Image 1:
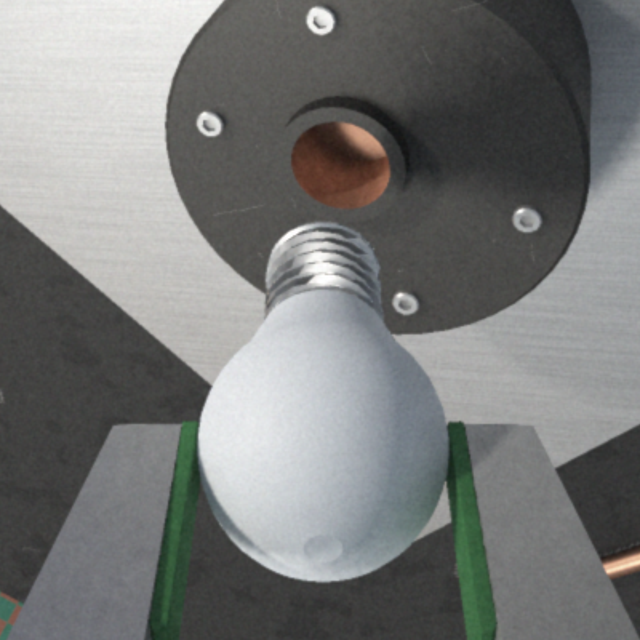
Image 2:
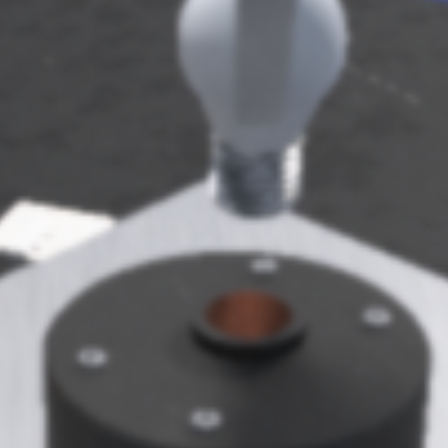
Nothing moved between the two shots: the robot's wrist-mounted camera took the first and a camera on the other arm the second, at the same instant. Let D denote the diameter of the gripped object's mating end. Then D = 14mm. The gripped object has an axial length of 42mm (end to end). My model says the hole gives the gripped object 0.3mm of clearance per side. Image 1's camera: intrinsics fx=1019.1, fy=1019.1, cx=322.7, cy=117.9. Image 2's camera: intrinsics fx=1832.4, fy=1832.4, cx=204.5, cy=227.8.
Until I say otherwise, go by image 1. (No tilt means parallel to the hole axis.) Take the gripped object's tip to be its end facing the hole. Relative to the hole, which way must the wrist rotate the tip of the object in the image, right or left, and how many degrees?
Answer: Right, 12 degrees
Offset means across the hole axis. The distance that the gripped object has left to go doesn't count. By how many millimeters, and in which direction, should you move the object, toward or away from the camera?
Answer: 1.3 mm away from the camera
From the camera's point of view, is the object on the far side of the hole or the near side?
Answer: The near side
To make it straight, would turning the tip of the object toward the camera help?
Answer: Yes
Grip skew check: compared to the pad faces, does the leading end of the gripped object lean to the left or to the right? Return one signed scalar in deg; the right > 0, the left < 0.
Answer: 0
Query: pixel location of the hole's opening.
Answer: [339, 166]
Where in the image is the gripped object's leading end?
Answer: [323, 265]
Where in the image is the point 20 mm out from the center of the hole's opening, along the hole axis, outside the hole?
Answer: [306, 246]
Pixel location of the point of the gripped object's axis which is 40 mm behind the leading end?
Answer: [323, 533]
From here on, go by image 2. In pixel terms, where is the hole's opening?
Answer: [248, 314]
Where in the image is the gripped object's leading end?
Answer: [254, 193]
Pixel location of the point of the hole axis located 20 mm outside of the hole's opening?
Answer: [251, 206]
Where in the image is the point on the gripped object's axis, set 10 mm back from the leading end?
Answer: [256, 143]
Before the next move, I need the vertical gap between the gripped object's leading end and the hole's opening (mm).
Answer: 23.9 mm
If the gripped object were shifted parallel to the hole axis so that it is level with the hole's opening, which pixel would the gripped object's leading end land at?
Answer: [251, 324]
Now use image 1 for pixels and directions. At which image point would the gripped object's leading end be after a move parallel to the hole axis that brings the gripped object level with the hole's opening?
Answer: [361, 166]
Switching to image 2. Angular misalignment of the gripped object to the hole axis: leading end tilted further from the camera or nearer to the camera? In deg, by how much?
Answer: Further, 13°
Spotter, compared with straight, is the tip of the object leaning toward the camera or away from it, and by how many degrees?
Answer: Away from the camera, 13°
